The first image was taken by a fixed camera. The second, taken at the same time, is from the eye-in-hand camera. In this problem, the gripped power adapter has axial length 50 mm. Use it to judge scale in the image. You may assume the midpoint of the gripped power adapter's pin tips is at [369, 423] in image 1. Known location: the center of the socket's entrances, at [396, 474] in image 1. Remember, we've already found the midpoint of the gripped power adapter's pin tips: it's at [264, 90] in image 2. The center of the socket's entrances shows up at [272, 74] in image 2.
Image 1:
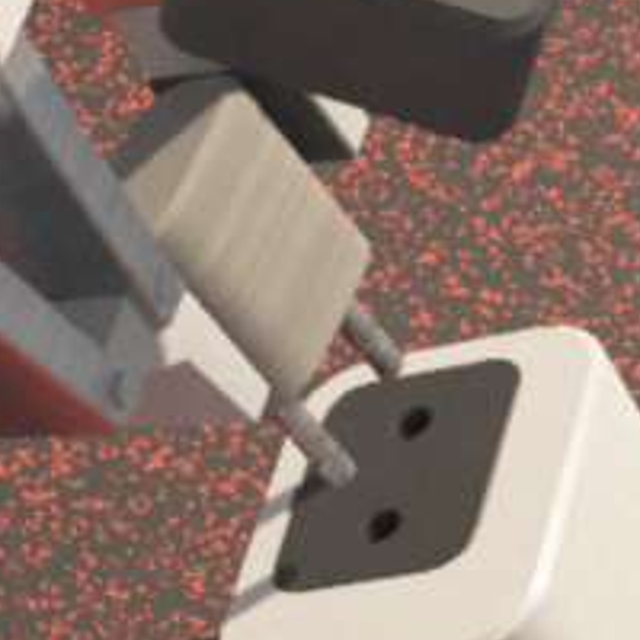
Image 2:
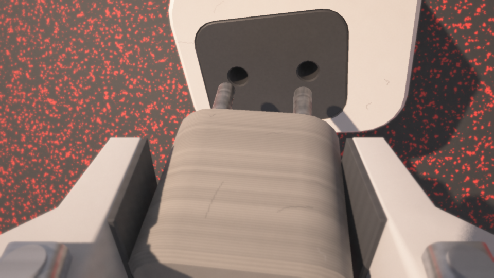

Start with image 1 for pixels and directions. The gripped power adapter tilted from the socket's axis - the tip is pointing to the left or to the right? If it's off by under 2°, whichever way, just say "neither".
right
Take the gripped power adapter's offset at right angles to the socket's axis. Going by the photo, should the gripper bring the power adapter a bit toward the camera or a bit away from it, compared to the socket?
A bit toward the camera, 1.0 mm.
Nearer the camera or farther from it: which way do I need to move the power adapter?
Nearer the camera.
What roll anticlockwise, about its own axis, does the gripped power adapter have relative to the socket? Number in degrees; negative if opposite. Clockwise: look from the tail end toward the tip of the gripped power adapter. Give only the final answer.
-9
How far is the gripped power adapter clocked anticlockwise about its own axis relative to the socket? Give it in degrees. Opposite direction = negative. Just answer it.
-9
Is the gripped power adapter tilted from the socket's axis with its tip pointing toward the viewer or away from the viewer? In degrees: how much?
toward, 4°
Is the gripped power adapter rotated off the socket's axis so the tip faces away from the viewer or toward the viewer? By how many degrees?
toward, 4°
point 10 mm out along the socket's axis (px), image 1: [362, 422]
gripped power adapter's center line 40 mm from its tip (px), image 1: [196, 217]
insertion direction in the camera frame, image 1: [0.46, 0.67, 0.58]
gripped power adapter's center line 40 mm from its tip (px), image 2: [245, 233]
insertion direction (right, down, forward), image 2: [0.15, -0.61, 0.78]
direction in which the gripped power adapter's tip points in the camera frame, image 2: [0.12, -0.70, 0.70]
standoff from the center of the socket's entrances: 8.6 mm
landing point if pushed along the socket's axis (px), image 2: [267, 74]
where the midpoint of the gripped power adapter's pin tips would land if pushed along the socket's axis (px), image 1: [397, 467]
